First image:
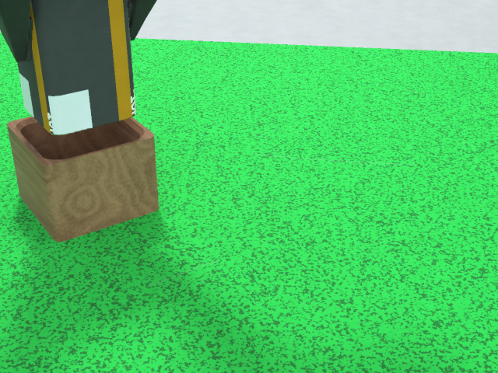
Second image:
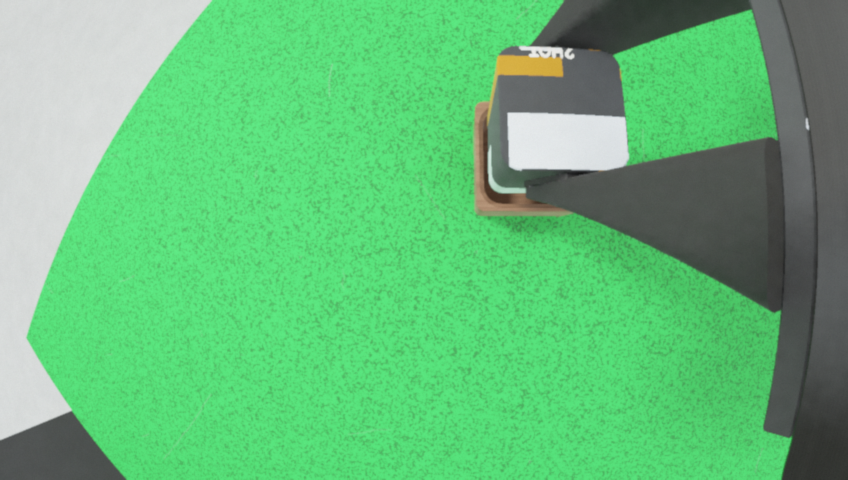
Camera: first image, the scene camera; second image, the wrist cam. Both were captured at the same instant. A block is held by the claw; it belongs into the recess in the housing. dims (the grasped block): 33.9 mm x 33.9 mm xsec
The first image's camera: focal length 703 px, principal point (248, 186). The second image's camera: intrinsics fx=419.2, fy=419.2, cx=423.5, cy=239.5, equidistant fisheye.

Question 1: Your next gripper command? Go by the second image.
It's lined up and straight, so guide it straight in.
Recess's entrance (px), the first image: (79, 129)
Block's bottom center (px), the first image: (80, 110)
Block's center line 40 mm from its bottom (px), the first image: (67, 5)
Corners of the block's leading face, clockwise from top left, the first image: (22, 105), (102, 88), (139, 116), (54, 137)
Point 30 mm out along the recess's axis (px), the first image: (70, 53)
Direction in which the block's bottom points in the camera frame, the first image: [-0.01, 0.87, 0.50]
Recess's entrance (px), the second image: (531, 155)
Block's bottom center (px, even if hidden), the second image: (533, 148)
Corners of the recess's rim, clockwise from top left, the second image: (482, 108), (575, 110), (579, 204), (484, 203)
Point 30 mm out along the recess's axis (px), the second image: (546, 136)
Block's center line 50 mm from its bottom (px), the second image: (563, 107)
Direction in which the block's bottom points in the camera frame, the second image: [0.10, 0.00, 1.00]
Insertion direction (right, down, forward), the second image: [0.10, 0.00, 1.00]
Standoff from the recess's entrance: 7 mm
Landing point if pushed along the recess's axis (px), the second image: (530, 152)
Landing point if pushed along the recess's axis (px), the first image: (82, 128)
